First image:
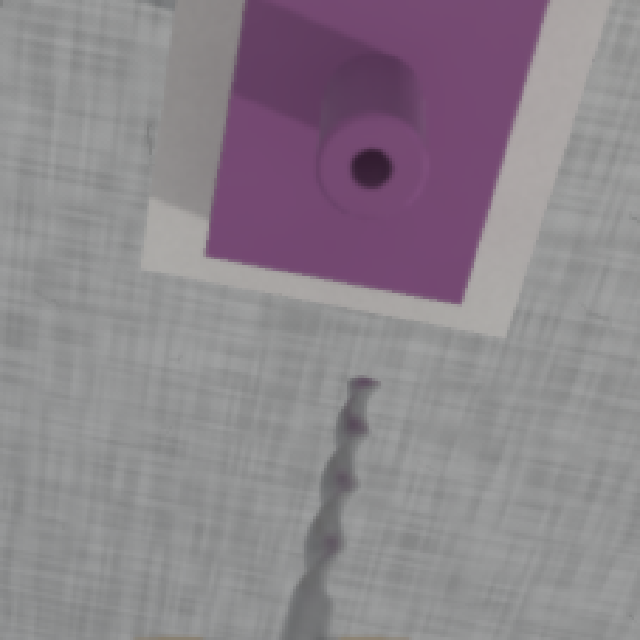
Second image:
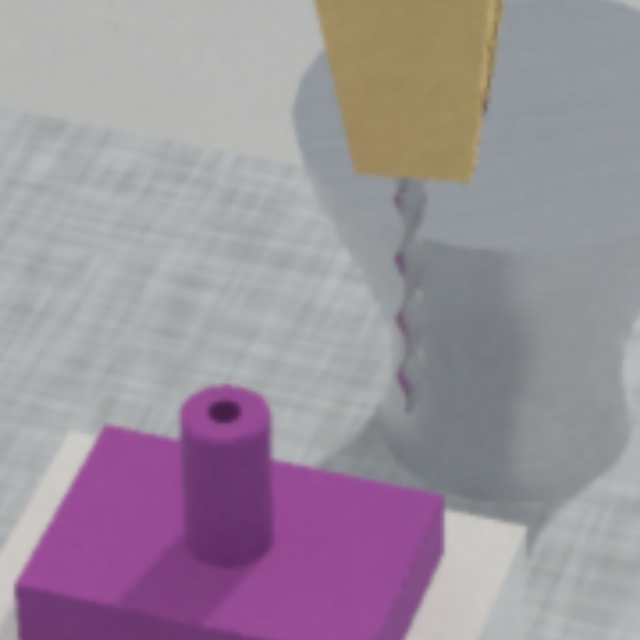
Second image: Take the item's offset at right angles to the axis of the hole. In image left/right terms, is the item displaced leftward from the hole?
No

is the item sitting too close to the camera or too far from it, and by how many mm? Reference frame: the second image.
too close to the camera, 2.7 mm

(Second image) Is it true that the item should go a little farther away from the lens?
Yes

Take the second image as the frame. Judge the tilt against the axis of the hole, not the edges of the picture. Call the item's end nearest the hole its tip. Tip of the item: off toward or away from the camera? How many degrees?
Away, 5.9°

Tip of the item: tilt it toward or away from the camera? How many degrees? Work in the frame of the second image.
Toward, 5.9°

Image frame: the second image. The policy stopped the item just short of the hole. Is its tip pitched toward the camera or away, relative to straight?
Its tip is pitched away from the camera.
